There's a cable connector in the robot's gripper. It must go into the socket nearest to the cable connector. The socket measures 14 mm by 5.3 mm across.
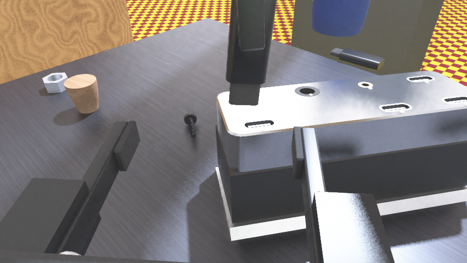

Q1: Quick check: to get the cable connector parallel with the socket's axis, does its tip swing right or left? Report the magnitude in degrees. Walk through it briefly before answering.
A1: Tip at [243, 103]
20 mm back along its center line: [247, 59]
If it were straight, that would be at [242, 60]
The difference has a component of 5.1 px right
At about 2.38 px/mm, that's 5.1 / 2.38 = 2.1 mm
Its tail end leans asin(2.1 / 20) = 6° that way, so its tip points left
Final answer: 6 deg right
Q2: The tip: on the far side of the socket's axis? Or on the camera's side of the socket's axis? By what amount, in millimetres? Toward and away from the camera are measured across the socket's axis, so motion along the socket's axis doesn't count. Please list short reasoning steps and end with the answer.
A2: Tip at [243, 103], socket at [259, 123]
Gap along the axis ≈ 11.6 mm
Pushed straight in, it lands at [243, 125]
Its miss has a component of 1.8 px towards the camera
Scale that way ≈ 1.06 px/mm
Offset = 1.8 / 1.06 = 1.7 mm
Final answer: 1.7 mm to the camera's side
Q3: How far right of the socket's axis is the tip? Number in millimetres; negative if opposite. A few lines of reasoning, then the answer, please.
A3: Tip at [243, 103], socket at [259, 123]
Gap along the axis ≈ 11.6 mm
Pushed straight in, it lands at [243, 125]
Its miss has a component of 15.5 px left
Scale that way ≈ 2.14 px/mm
Offset = 15.5 / 2.14 = 7.2 mm
Final answer: -7.2
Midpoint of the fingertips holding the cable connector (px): [248, 41]
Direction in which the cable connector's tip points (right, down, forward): [-0.08, 0.88, 0.48]
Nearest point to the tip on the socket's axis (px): [259, 101]
